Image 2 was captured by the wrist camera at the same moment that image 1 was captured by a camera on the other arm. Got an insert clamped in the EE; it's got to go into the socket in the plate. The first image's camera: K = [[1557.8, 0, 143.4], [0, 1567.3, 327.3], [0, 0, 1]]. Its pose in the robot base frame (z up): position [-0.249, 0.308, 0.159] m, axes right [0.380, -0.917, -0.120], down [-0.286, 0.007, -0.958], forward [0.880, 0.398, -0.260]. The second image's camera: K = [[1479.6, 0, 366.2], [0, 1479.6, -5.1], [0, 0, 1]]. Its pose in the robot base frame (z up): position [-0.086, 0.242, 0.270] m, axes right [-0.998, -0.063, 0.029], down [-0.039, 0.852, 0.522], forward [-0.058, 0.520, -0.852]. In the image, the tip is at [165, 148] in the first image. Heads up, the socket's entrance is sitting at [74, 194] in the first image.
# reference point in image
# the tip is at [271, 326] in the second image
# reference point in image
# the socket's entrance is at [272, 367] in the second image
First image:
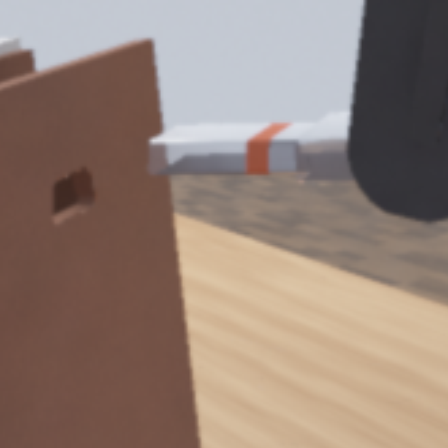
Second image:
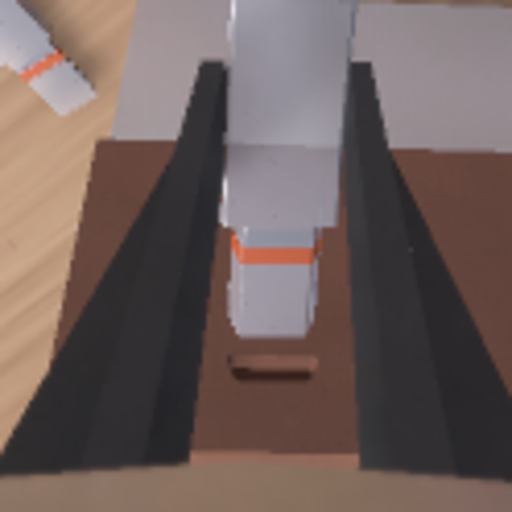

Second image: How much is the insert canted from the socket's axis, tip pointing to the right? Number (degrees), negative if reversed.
-1
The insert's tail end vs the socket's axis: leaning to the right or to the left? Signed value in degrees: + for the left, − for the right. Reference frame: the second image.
-1
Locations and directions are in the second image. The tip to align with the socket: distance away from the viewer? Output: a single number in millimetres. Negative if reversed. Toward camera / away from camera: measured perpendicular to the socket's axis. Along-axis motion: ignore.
+4.7
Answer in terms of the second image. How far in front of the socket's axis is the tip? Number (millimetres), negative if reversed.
+4.7
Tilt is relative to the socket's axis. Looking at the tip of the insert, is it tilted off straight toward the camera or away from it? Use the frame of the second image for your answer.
Toward
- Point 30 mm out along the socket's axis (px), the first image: [320, 183]
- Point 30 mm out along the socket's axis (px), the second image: [279, 192]
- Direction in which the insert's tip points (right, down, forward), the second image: [-0.08, 0.87, 0.49]
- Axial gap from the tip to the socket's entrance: 12.0 mm
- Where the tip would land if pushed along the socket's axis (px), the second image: [268, 394]
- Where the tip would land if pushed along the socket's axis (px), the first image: [70, 154]
